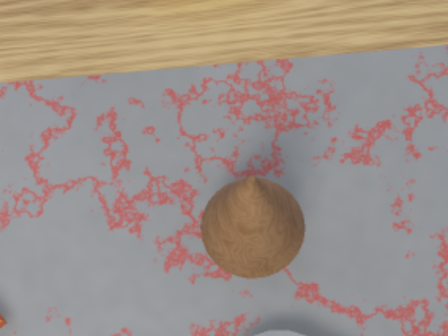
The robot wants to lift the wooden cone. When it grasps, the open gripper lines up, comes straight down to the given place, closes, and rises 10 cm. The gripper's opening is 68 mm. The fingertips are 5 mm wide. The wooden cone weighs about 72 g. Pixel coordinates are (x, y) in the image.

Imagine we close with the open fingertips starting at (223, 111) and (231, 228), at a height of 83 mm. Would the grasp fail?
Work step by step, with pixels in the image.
Way in: clear.
Between the pads: nothing. They close 4 mm to the side of it.
Answer: Yes
